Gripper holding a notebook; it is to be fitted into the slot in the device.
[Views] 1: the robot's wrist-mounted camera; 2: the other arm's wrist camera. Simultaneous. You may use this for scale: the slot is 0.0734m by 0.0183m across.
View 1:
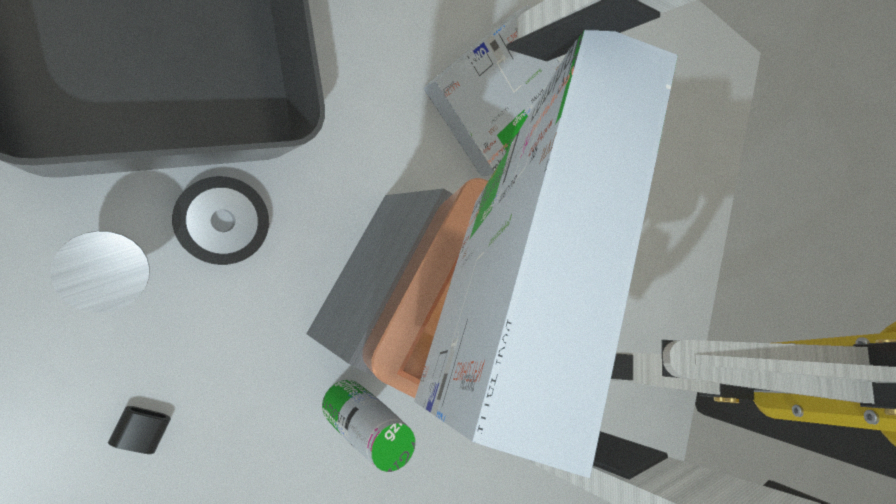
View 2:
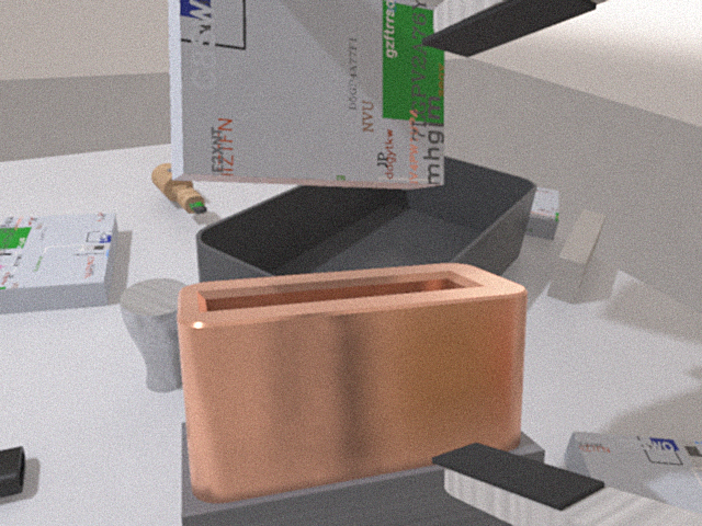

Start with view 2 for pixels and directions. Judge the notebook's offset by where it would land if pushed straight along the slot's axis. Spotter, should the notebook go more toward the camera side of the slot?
Yes
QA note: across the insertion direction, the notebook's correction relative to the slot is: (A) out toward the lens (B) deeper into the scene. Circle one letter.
A
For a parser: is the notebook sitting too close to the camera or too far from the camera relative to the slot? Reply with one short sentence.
It is too far from the camera.
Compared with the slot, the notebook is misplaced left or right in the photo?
Left
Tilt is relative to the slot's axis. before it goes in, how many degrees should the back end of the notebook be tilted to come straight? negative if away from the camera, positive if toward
+8.4°
